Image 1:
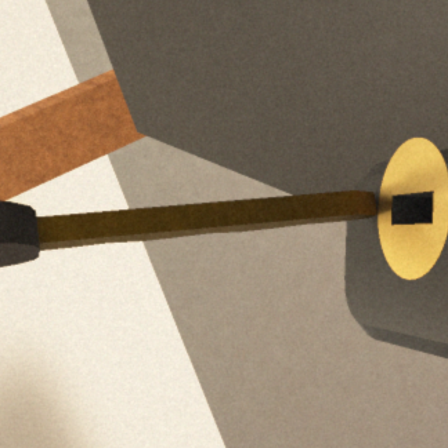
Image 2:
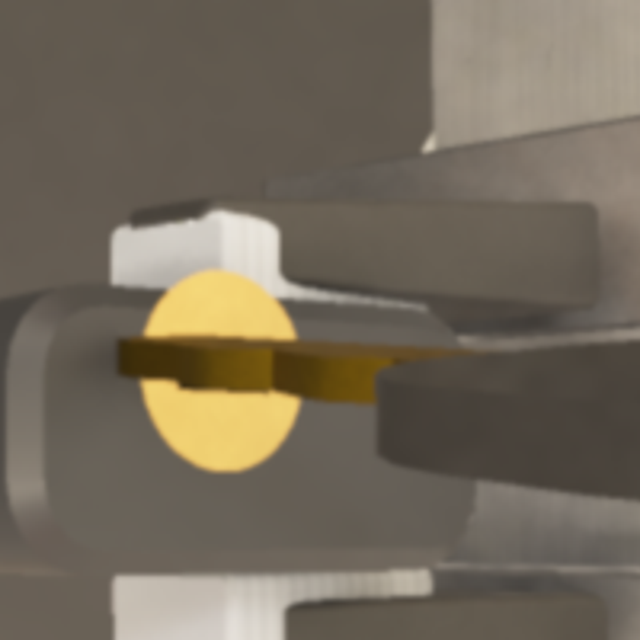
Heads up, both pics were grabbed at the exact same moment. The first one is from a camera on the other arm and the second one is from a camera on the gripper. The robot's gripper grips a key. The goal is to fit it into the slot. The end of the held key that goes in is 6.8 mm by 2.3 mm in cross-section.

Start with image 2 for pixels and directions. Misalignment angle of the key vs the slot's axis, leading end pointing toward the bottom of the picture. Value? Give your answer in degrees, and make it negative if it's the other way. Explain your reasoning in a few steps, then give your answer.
Leading end at (130,355)
30 mm back along its center line: (478,382)
If it were straight, that would be at (500,304)
The difference has a component of 75.0 px toward the bottom of the picture
At about 21.25 px/mm, that's 75.0 / 21.25 = 3.5 mm
Its rear end leans asin(3.5 / 30) = 7° that way, so its leading end points toward the top of the picture
Answer: -7
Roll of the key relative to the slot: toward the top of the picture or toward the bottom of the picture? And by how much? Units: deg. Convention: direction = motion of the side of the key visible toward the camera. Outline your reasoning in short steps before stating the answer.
Across its leading end, its midline runs from (130,336) to (131,374)
Matched to the slot, that would run from (132,336) to (129,374)
So it's rolled about 7° toward the bottom of the picture
Answer: down, 7°
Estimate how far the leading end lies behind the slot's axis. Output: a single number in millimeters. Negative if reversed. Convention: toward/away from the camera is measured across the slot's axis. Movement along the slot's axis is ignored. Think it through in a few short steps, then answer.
Image 2: leading end at (130,355), slot at (223,370)
Image 1: leading end at (371,205), slot at (411,208)
Let g be the gap along the axis, d the offset away from image 2's camera, and s the offset downward in image 2
s ≈ -1.7 mm
In image 2 it looks -5.5 mm out along the axis: 0.62 g + 0.78 d + 0.01 s = -5.5
In image 1 it looks 3.9 mm out along the axis: 0.87 g - 0.48 d - 0.1 s = 3.9
Solving: g = 0.3 mm, d = -7.3 mm
Answer: -7.3
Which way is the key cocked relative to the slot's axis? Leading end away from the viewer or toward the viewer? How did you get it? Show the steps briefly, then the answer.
Leading end at (130,355)
30 mm back along its center line: (478,382)
If it were straight, that would be at (500,304)
The difference has a component of 27.6 px toward the viewer
At about 15.42 px/mm, that's 27.6 / 15.42 = 1.8 mm
Its rear end leans asin(1.8 / 30) = 3° that way, so its leading end points away from the viewer
Answer: away
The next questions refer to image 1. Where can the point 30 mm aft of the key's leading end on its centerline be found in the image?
(65,232)
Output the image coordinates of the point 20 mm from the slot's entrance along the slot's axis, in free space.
(197,198)
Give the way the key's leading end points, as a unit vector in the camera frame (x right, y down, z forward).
[0.97, -0.10, 0.22]
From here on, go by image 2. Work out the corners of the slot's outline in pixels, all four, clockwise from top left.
(176,345), (268,350), (268,394), (176,390)
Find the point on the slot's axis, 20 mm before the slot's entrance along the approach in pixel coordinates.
(455,343)
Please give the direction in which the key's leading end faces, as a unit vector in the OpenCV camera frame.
[-0.43, -0.07, 0.90]
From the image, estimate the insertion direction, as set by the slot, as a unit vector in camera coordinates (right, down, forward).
[-0.47, 0.05, 0.88]
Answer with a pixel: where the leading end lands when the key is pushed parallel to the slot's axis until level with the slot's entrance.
(128,355)
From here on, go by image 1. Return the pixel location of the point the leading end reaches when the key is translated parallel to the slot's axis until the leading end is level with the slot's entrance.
(374,205)
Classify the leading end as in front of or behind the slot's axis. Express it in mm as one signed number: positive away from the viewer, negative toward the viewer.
7.4
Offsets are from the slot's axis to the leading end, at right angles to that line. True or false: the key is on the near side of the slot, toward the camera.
False
